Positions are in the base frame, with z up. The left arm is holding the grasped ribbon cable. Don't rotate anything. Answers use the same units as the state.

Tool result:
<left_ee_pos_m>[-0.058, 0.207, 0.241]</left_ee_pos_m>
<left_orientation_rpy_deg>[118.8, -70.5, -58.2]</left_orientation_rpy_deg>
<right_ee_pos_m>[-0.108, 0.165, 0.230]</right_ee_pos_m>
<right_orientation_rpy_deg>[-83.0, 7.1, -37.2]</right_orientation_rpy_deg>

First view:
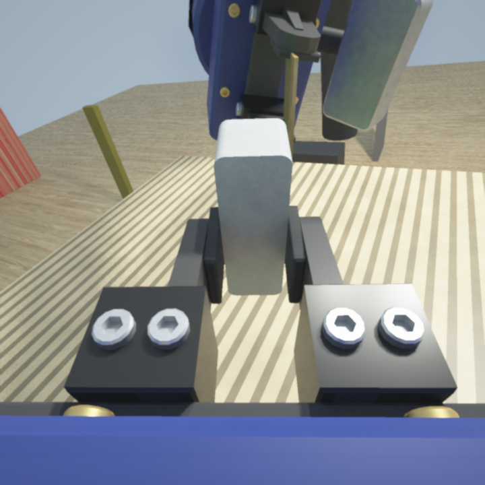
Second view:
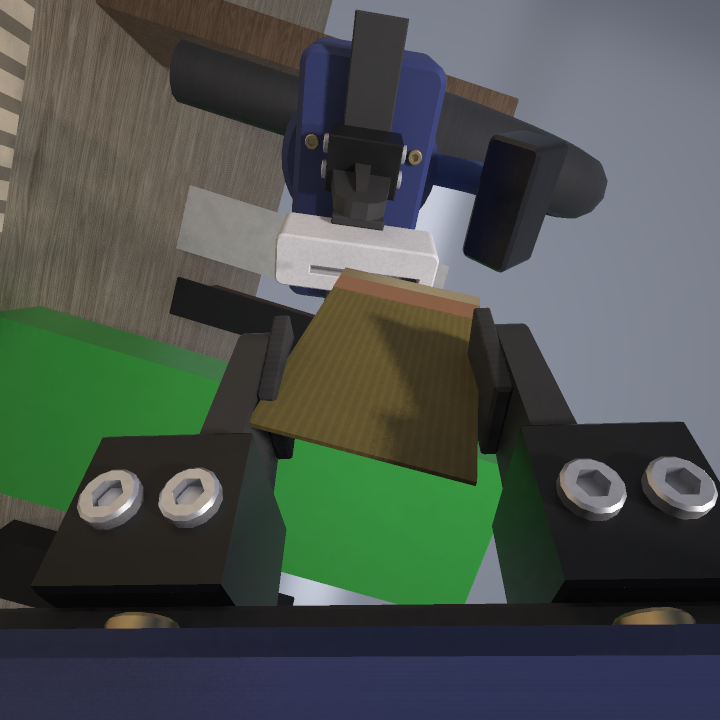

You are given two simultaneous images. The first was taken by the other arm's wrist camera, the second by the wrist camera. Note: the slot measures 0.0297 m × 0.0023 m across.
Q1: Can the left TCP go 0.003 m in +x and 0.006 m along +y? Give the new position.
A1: [-0.055, 0.213, 0.241]
